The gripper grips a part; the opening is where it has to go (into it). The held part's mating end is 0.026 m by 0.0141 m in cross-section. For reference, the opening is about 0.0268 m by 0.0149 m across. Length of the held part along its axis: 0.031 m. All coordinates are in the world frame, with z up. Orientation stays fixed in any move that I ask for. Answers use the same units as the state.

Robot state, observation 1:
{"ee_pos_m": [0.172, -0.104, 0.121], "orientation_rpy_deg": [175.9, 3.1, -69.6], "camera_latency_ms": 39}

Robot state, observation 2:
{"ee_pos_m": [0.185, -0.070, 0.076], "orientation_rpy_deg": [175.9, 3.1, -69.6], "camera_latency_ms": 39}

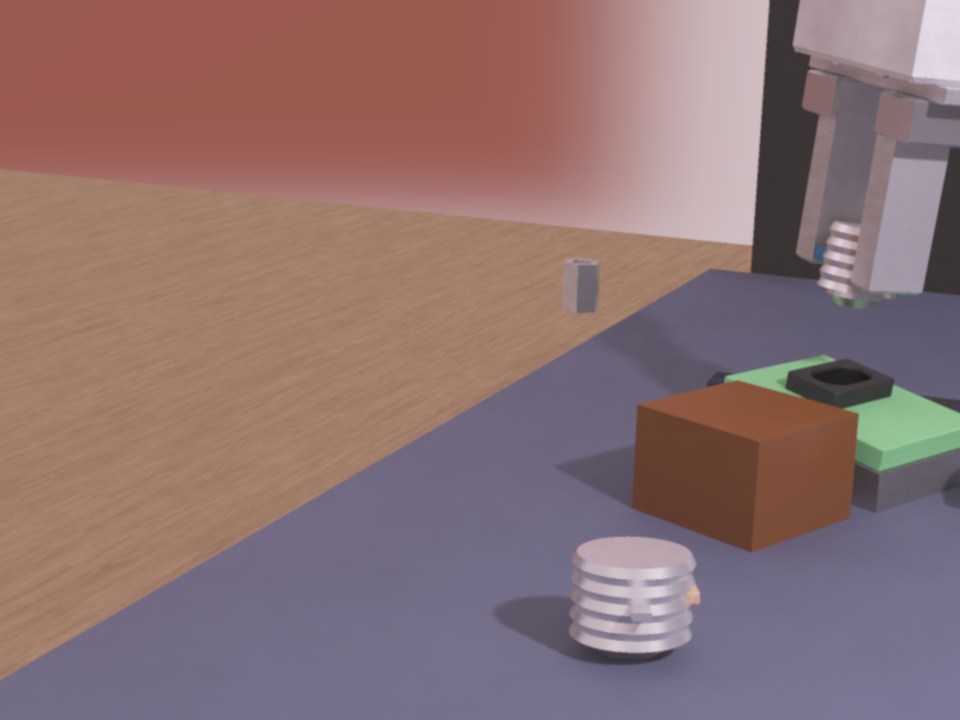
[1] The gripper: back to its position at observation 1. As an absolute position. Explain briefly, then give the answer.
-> Now at [0.185, -0.070, 0.076]
Move by [-0.013, -0.034, 0.045]
x: 0.185 - 0.013 = 0.172
y: -0.070 - 0.034 = -0.104
z: 0.076 + 0.045 = 0.121
So: [0.172, -0.104, 0.121]
